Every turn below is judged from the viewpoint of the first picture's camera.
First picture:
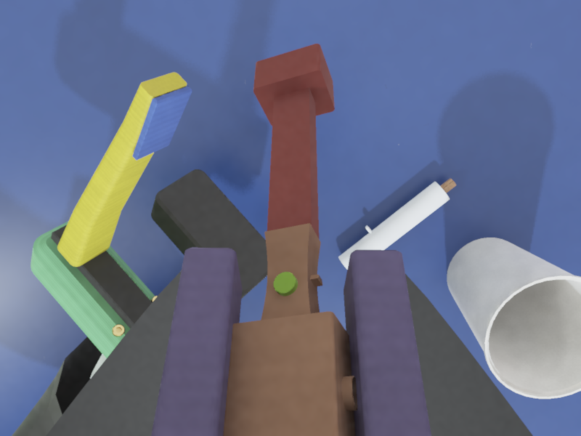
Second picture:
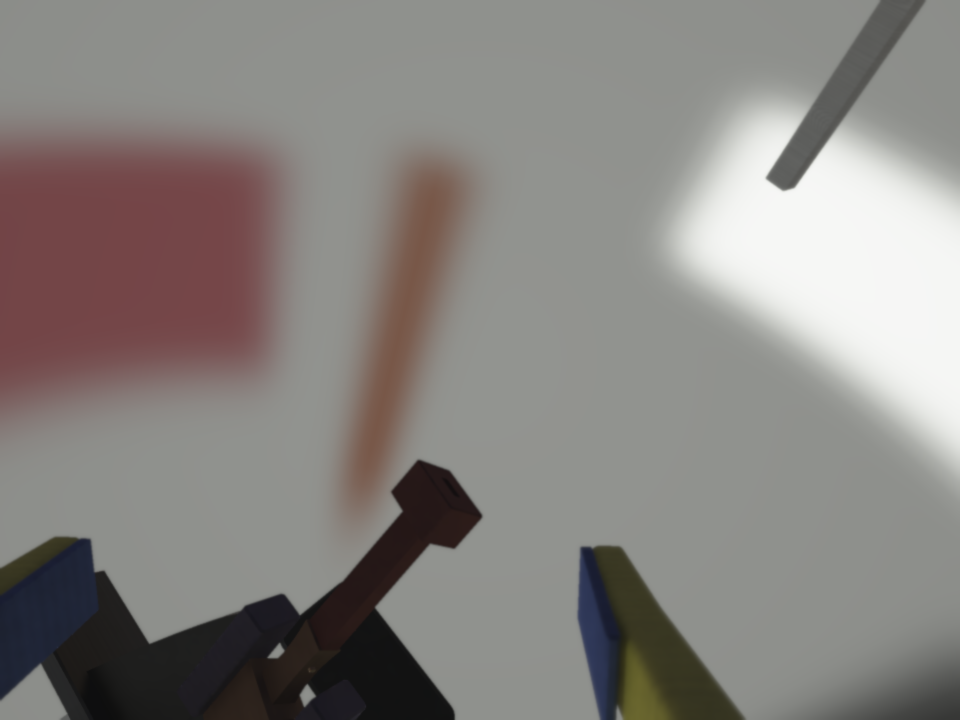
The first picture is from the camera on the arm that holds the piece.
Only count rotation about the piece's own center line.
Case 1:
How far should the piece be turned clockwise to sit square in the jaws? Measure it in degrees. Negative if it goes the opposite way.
+20

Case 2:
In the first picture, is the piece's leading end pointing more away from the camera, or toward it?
Away
